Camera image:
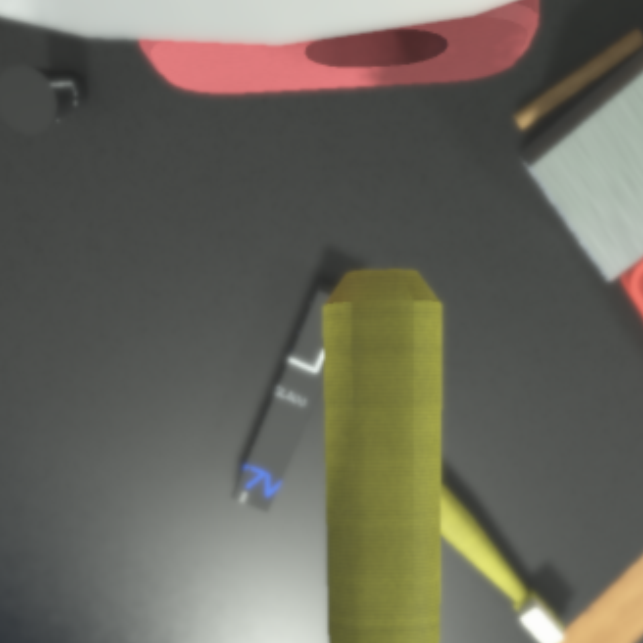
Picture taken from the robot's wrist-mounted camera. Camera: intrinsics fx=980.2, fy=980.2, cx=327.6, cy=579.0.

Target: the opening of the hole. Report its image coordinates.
[376, 49]
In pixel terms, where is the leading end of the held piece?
[381, 272]
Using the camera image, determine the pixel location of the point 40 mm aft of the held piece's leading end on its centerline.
[383, 583]
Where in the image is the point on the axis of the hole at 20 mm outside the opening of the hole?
[380, 232]
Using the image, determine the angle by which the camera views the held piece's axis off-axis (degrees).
83°
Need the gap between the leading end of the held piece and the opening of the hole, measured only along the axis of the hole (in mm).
23.9 mm
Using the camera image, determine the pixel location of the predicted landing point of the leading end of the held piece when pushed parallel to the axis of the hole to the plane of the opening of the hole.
[376, 68]
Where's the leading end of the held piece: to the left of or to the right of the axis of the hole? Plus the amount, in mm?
0.0 mm
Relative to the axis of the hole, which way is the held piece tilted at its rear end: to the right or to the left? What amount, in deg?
Left, 1°
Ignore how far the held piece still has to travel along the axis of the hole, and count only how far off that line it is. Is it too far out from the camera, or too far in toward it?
Too far out from the camera, 7.0 mm.
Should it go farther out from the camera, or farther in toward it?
Farther in toward the camera, 7.0 mm.
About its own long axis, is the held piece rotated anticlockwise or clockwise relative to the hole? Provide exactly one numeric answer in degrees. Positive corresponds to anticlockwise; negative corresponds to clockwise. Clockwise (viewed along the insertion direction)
0
